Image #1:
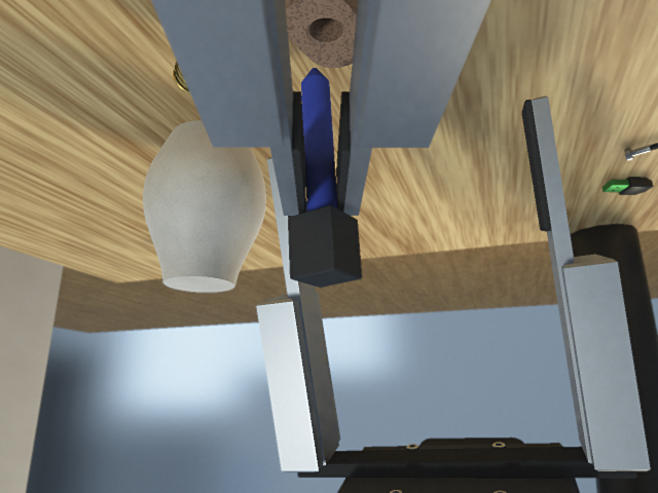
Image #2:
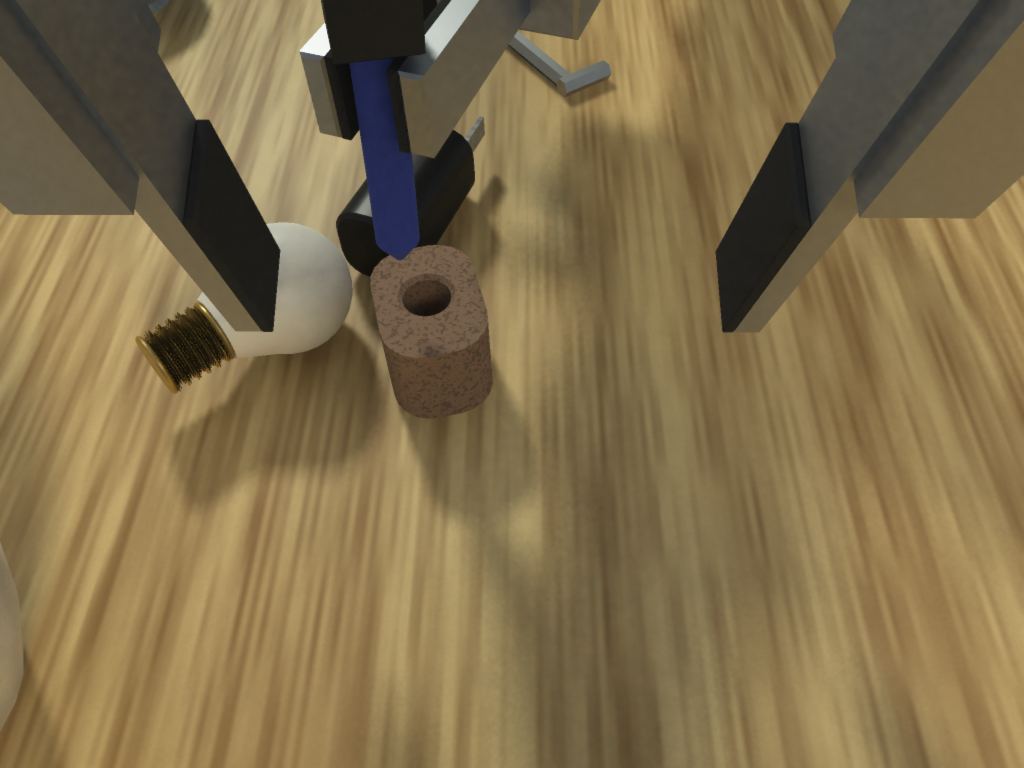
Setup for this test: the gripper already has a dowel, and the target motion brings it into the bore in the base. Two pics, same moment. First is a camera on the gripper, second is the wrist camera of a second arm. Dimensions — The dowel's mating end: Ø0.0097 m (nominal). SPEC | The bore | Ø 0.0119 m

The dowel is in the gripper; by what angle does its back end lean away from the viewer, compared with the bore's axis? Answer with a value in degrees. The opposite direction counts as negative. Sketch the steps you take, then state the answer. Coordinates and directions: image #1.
If it were straight, the dowel would be seen about 53° from end-on
It's seen about 52° from end-on
Its back end leans 53 - 52 = 1° toward the viewer, so its leading end points away from the viewer
So: -1
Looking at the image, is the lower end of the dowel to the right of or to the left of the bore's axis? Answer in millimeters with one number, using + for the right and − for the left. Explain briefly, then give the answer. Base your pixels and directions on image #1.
Leading end at (314, 69), bore at (326, 32)
Gap along the axis ≈ 13.6 mm
Pushed straight in, it lands at (314, 37)
Its miss has a component of 11.4 px to the left
Scale that way ≈ 2.84 px/mm
Offset = 11.4 / 2.84 = 4.0 mm
So: -4.0
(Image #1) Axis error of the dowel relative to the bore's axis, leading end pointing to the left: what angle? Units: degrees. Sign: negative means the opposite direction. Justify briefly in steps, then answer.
Leading end at (314, 69)
50 mm back along its center line: (322, 203)
If it were straight, that would be at (313, 203)
The difference has a component of 8.5 px to the right
At about 3.18 px/mm, that's 8.5 / 3.18 = 2.7 mm
Its back end leans asin(2.7 / 50) = 3° that way, so its leading end points to the left
So: 3
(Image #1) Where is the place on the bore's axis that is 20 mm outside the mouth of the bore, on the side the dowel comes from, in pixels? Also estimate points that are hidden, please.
(326, 81)
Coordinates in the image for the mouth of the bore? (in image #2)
(426, 294)
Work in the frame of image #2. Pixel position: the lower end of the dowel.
(399, 256)
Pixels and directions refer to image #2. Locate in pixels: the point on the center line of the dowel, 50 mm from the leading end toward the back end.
(376, 60)
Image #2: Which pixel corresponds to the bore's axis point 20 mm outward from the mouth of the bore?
(416, 233)
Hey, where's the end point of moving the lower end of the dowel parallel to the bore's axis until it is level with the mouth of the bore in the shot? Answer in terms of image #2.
(407, 297)
